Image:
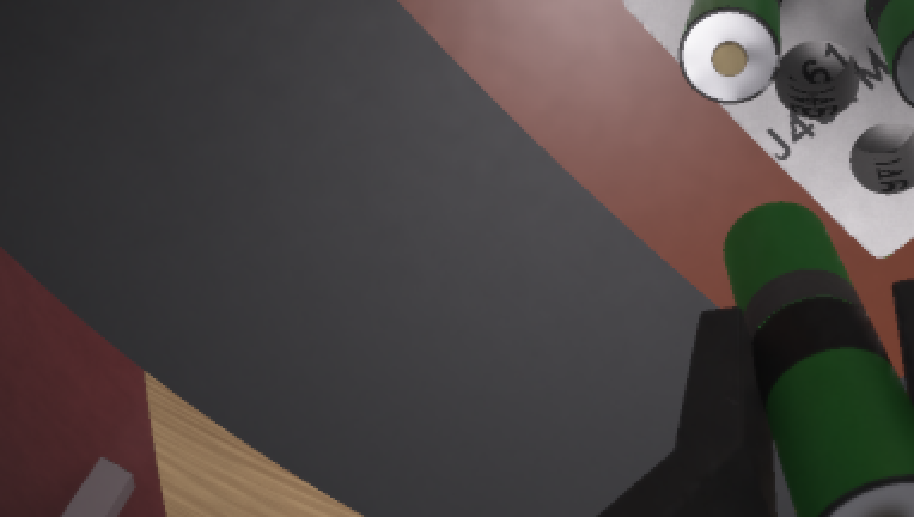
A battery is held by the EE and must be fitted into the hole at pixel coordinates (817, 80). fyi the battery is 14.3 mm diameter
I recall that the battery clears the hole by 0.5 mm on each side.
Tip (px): (775, 247)
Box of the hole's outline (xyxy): [774, 40, 859, 119]
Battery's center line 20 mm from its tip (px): (808, 336)
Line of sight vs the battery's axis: 33°
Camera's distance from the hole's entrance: 15.5 cm
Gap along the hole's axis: 46.3 mm
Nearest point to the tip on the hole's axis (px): (835, 208)
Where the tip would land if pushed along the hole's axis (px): (773, 110)
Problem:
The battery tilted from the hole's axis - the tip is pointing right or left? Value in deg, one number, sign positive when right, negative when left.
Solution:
-10
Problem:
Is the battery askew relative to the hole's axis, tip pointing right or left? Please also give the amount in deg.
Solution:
10° left
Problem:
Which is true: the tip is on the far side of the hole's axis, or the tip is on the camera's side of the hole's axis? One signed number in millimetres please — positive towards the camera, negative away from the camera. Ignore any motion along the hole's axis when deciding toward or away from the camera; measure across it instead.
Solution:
-5.3
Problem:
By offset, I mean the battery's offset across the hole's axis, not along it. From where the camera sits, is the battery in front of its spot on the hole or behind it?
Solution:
behind
